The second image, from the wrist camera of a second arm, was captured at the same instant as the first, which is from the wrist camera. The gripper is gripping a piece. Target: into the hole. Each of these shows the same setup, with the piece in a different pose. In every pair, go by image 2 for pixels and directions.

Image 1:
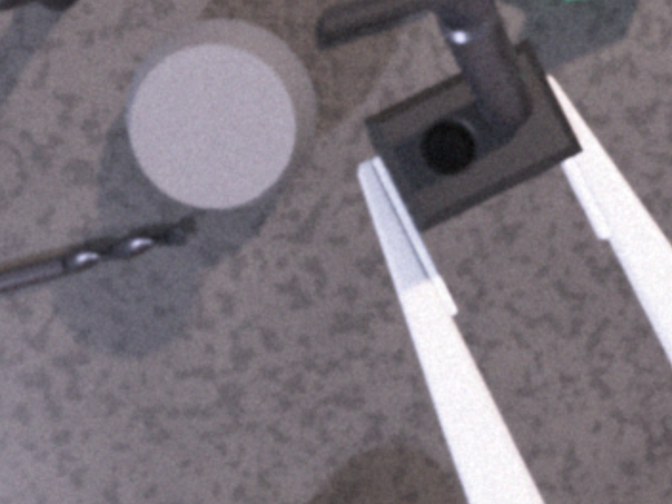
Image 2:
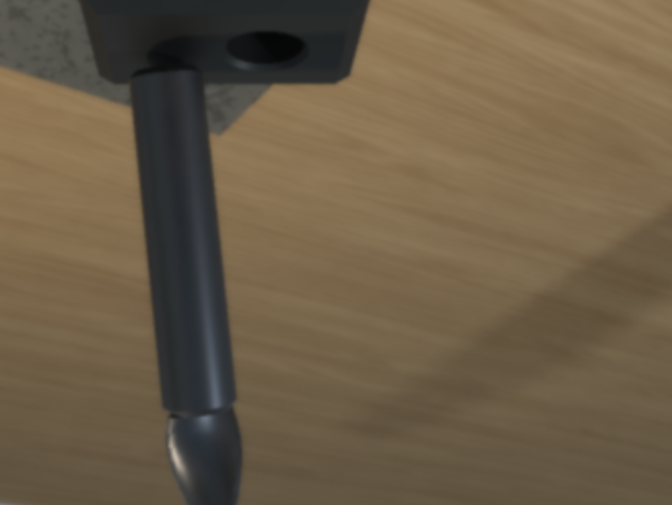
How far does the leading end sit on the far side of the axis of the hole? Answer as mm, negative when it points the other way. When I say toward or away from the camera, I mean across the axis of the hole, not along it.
2
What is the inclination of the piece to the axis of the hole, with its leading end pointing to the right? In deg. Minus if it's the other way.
-6

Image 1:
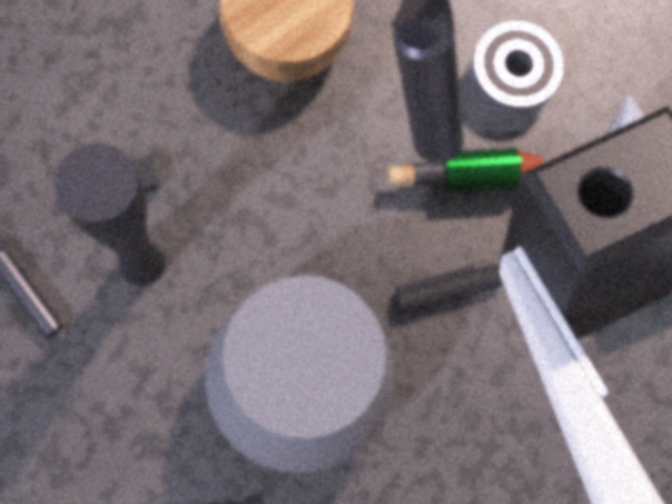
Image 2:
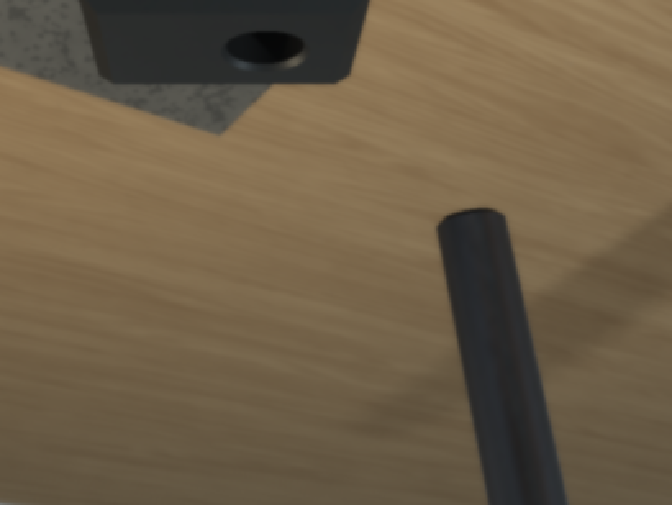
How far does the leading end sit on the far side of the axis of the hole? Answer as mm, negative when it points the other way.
23
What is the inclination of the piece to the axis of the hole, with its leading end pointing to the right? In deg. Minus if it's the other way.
-6

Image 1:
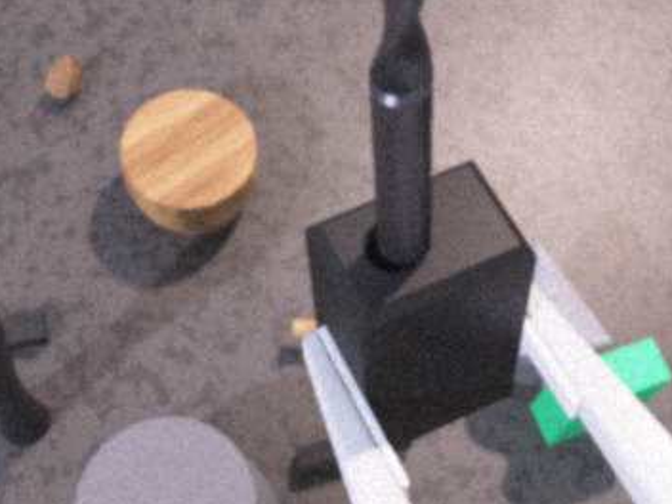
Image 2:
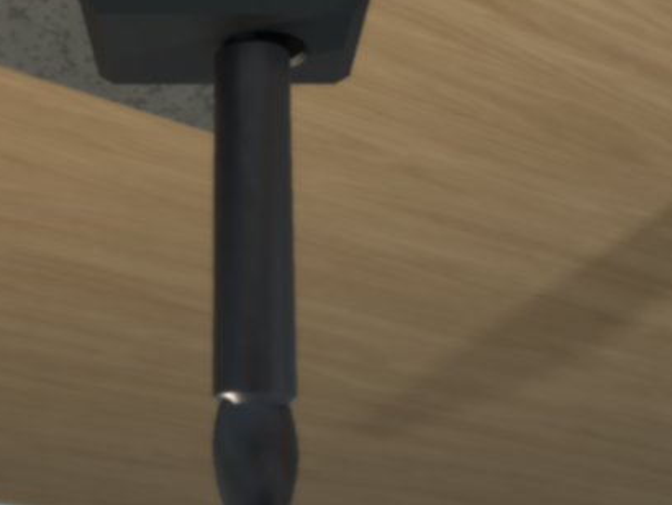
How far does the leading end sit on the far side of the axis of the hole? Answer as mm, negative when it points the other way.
-1
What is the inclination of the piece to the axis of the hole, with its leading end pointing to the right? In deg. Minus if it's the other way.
0

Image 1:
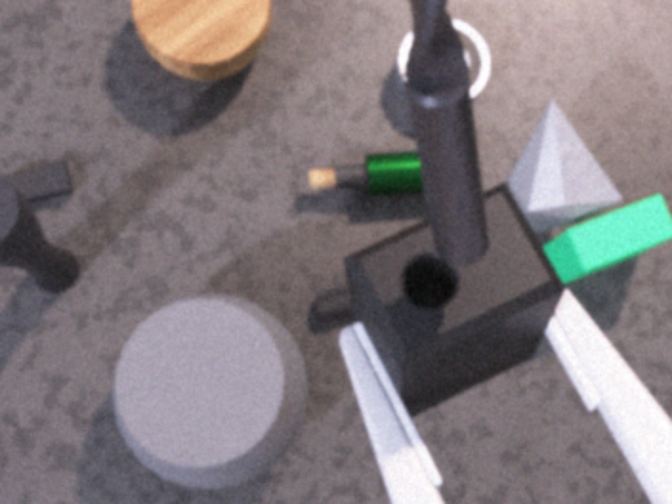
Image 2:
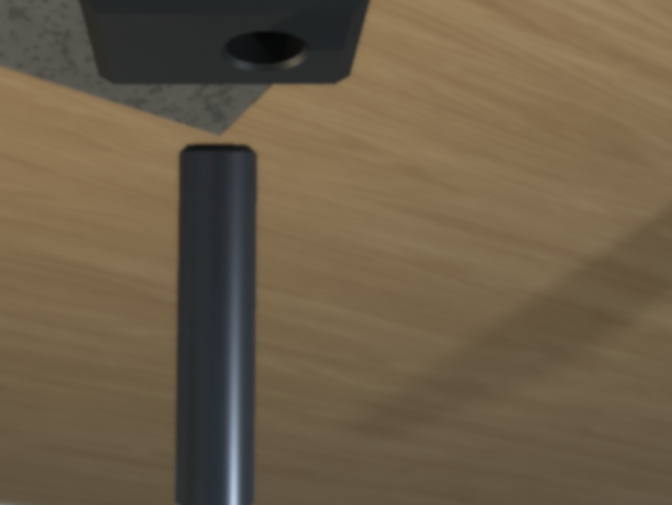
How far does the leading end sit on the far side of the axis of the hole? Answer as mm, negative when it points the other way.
0
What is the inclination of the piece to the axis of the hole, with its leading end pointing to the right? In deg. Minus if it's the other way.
1
